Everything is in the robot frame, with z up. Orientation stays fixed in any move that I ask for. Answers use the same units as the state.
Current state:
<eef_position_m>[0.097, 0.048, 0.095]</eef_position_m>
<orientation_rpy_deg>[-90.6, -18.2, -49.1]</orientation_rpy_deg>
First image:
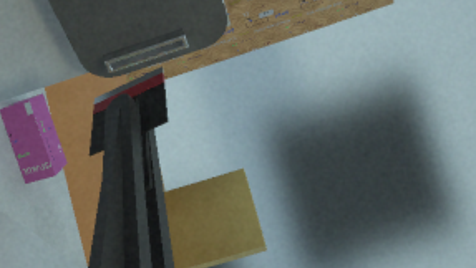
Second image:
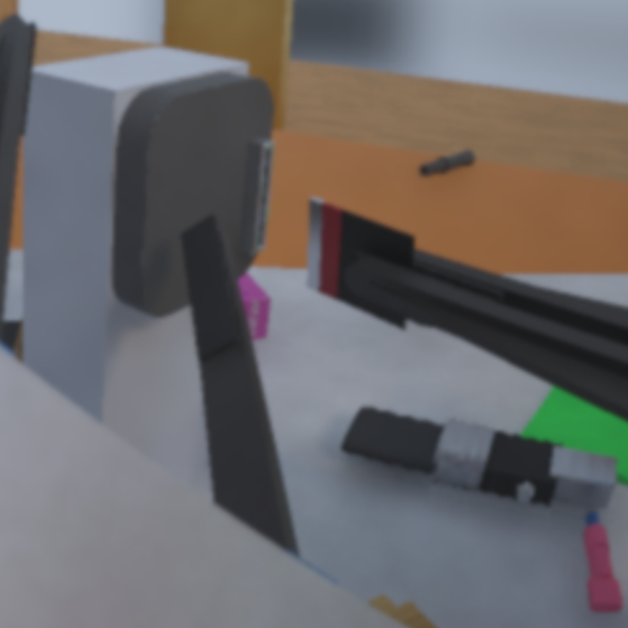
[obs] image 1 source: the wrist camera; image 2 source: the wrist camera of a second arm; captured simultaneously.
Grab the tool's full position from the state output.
[0.097, 0.048, 0.095]
